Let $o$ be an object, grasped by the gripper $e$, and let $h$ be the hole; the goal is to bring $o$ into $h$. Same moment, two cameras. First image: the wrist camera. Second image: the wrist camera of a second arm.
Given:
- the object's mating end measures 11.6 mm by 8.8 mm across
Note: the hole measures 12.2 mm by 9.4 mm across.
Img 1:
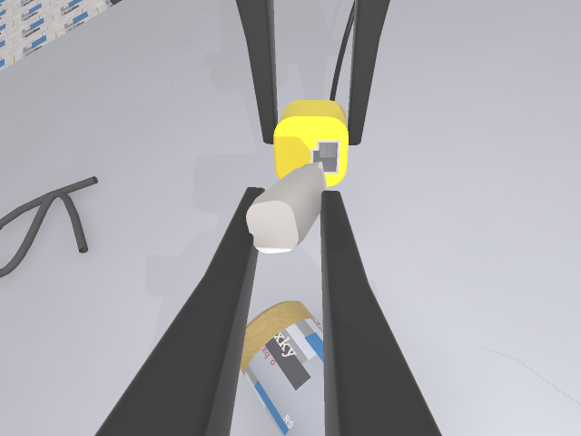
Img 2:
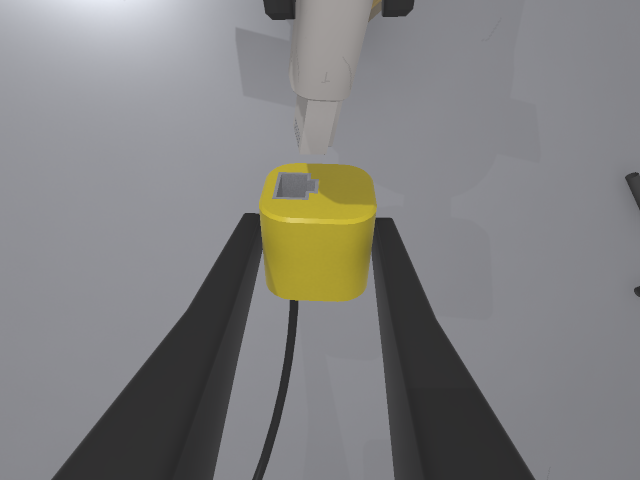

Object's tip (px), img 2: (309, 140)
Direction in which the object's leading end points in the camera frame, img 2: [-0.16, 0.62, 0.77]
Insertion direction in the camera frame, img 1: [0.10, -0.53, 0.85]
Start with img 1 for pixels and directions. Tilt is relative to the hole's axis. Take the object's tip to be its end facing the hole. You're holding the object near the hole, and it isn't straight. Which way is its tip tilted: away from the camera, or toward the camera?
away
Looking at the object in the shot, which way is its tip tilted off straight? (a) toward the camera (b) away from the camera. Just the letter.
b
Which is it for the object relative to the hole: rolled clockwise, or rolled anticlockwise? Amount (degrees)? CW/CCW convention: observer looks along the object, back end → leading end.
13 degrees anticlockwise
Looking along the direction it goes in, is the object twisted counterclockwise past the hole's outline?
Yes.
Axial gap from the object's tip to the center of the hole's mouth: 11 mm
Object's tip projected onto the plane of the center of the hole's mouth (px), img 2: (308, 178)
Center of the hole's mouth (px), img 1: (327, 157)
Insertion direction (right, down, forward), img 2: [-0.02, 0.79, 0.61]
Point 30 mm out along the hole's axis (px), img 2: (289, 61)
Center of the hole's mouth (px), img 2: (292, 185)
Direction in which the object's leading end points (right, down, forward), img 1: [0.25, -0.31, 0.92]
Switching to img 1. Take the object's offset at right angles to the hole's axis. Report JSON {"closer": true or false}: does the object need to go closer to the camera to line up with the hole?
{"closer": true}
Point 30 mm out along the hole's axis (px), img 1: (327, 192)
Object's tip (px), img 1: (316, 177)
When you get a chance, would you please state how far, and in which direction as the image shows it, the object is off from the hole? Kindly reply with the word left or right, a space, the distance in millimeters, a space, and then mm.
left 4 mm
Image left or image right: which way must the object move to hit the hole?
Image right
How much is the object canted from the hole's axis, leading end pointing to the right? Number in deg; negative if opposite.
9
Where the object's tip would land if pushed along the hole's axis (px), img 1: (317, 166)
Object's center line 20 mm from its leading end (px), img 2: (322, 62)
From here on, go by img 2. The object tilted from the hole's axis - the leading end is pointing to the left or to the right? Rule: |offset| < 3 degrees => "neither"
Left
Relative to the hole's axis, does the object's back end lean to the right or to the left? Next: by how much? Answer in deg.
8 degrees right
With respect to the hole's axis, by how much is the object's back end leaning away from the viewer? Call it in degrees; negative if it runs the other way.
-14
